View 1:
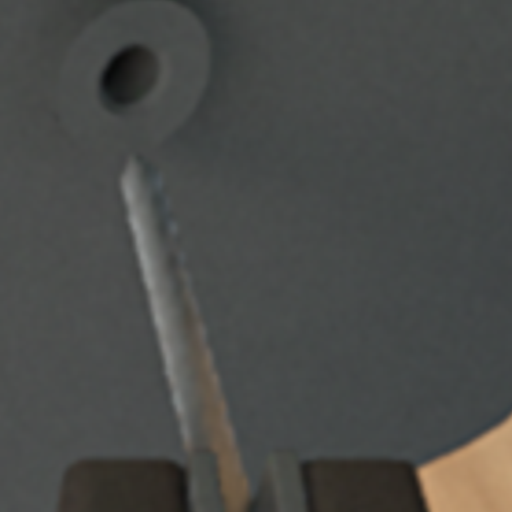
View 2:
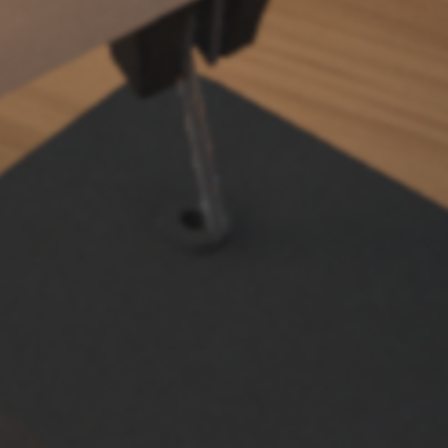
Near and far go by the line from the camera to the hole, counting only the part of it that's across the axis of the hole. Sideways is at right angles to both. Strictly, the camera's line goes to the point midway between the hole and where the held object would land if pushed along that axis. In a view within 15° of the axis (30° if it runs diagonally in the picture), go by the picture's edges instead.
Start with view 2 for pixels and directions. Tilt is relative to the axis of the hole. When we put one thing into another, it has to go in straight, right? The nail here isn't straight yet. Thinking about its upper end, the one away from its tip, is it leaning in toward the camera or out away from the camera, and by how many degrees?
In toward the camera, 8 degrees.
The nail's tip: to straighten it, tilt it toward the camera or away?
Toward, by 8°.
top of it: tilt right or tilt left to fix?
right
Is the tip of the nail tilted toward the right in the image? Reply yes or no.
yes
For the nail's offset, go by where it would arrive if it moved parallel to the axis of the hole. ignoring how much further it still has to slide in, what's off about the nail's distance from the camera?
it's too close
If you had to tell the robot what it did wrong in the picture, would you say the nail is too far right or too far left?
I'd say it's too far right.
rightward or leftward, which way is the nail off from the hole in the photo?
rightward
